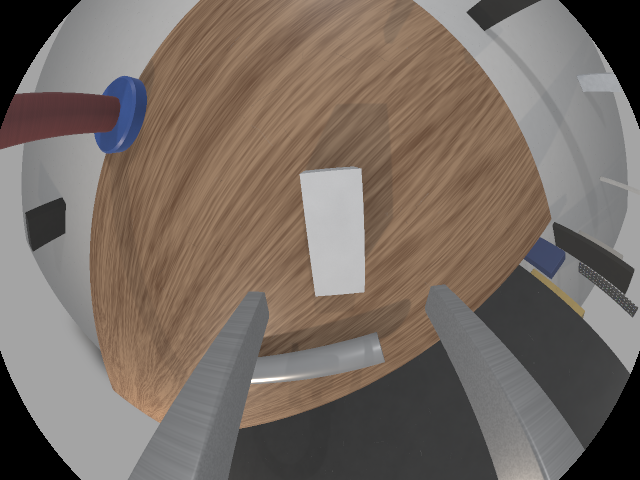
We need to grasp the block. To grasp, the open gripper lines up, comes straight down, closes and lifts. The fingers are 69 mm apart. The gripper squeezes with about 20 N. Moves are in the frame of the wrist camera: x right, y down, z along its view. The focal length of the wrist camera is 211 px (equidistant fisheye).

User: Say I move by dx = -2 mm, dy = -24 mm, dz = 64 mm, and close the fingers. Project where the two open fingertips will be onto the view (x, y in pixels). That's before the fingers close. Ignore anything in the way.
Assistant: (285, 243) and (383, 241)

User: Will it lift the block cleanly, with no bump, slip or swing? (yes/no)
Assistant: no
